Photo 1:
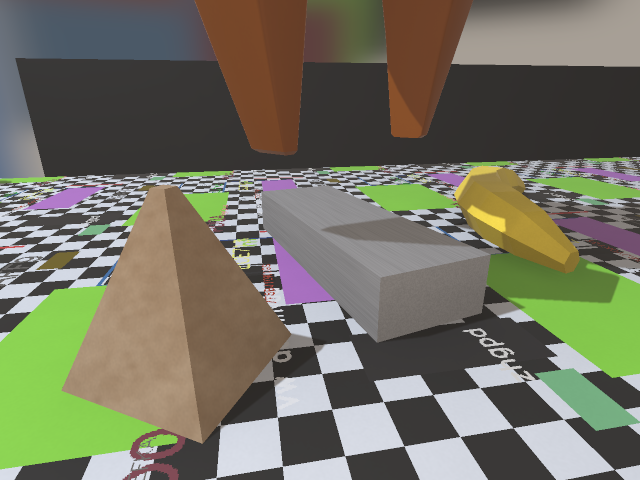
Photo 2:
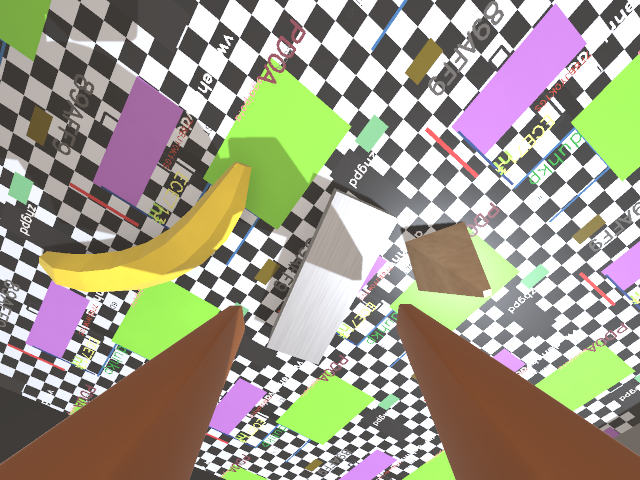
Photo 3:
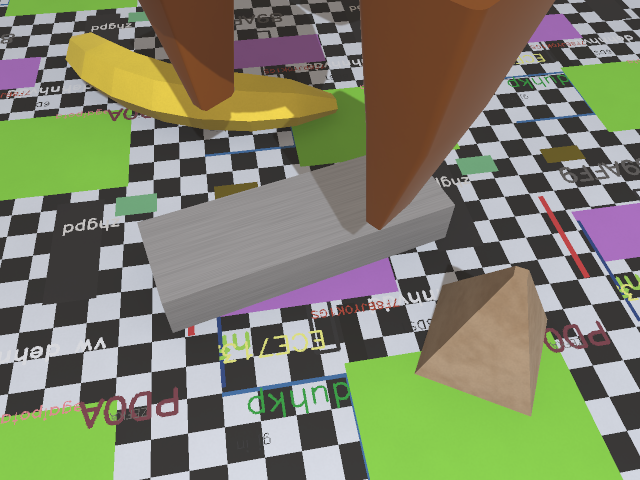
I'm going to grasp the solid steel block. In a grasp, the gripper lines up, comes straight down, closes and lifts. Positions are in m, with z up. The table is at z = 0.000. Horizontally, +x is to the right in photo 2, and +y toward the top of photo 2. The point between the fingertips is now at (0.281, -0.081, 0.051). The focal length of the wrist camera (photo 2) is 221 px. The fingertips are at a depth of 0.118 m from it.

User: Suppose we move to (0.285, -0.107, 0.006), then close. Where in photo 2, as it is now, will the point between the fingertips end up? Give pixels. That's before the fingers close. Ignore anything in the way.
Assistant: (325, 307)

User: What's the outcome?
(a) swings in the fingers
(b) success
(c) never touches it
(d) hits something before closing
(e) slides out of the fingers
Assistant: a

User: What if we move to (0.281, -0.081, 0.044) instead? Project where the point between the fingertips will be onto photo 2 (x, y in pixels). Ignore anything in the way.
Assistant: (320, 308)

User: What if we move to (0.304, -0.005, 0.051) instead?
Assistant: (374, 166)
